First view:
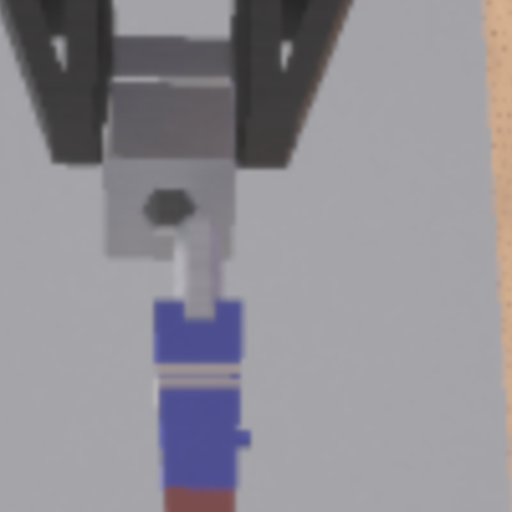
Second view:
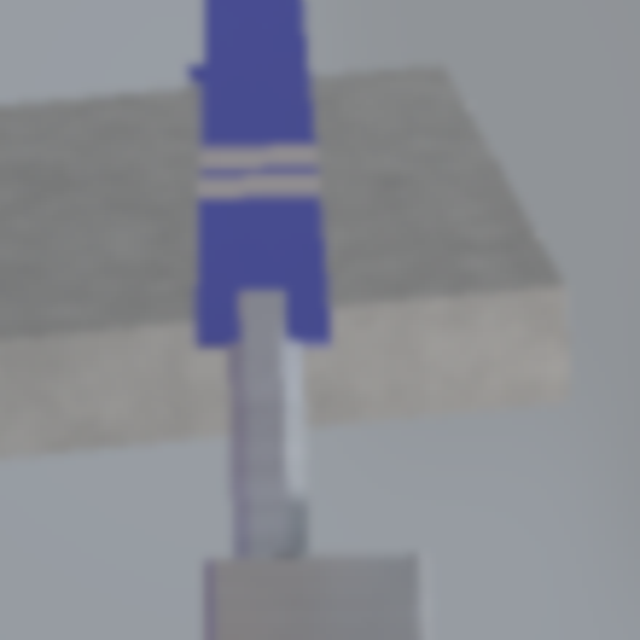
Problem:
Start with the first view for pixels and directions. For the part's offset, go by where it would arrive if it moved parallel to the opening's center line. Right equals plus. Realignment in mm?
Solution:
-3 mm
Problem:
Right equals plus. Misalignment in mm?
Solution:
3 mm
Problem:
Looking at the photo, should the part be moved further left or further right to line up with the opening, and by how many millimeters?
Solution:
Further left, 3 mm
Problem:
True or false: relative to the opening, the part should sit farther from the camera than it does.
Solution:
False
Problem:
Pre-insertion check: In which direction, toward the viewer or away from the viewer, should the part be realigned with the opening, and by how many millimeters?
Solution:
Toward the viewer, 2 mm
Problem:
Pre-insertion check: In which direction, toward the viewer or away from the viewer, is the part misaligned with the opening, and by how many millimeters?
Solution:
Away from the viewer, 2 mm
